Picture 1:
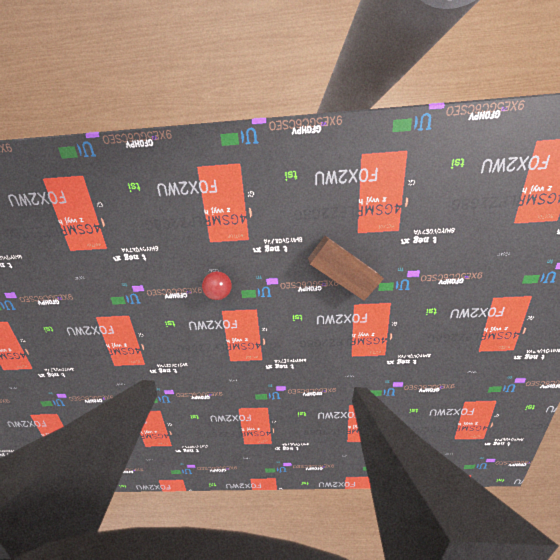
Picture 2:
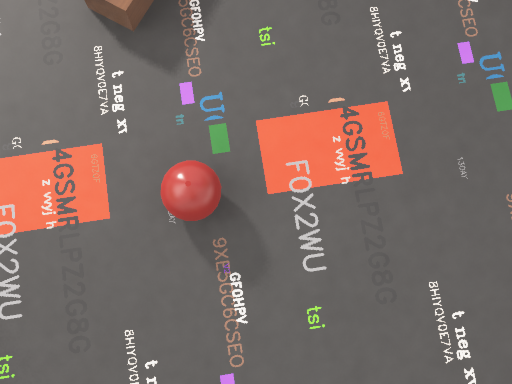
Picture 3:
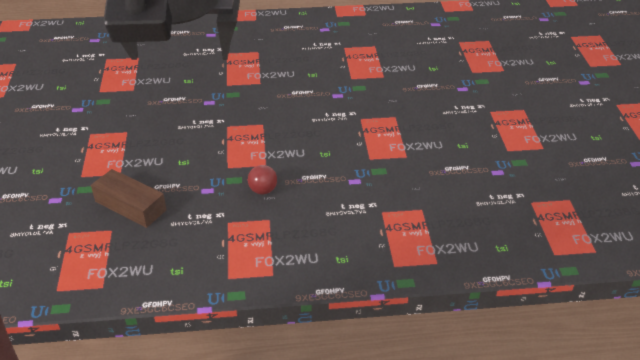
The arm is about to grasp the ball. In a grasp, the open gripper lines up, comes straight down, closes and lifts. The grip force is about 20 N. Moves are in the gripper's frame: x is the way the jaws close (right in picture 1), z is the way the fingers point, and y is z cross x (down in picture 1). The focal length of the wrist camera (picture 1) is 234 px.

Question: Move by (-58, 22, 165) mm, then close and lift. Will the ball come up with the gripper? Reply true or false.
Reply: true
